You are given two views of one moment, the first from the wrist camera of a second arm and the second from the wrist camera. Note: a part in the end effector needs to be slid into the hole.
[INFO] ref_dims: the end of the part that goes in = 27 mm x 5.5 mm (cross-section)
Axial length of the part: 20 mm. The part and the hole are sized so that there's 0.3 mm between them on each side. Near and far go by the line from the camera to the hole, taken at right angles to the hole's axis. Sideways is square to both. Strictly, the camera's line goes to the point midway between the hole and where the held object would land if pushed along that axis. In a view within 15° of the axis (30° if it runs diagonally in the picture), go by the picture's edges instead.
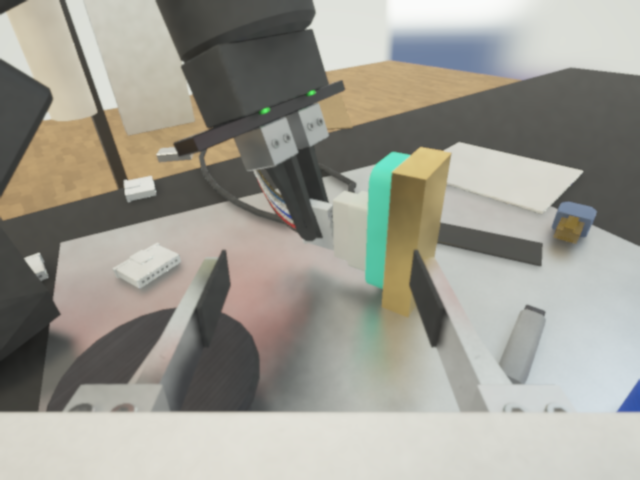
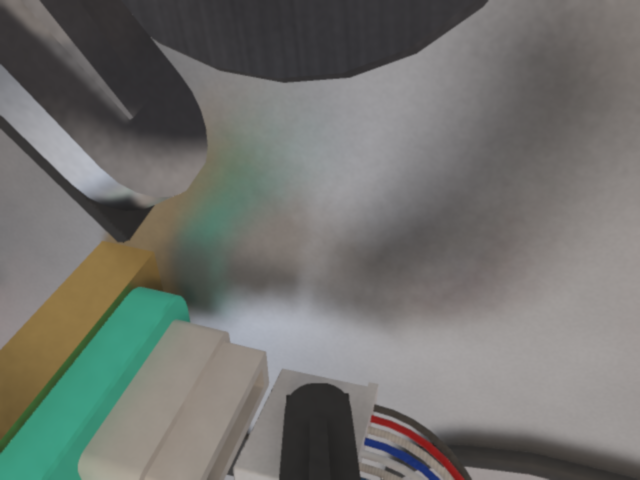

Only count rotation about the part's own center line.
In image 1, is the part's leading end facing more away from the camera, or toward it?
Toward
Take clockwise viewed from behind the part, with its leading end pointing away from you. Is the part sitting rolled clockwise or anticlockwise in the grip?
Clockwise
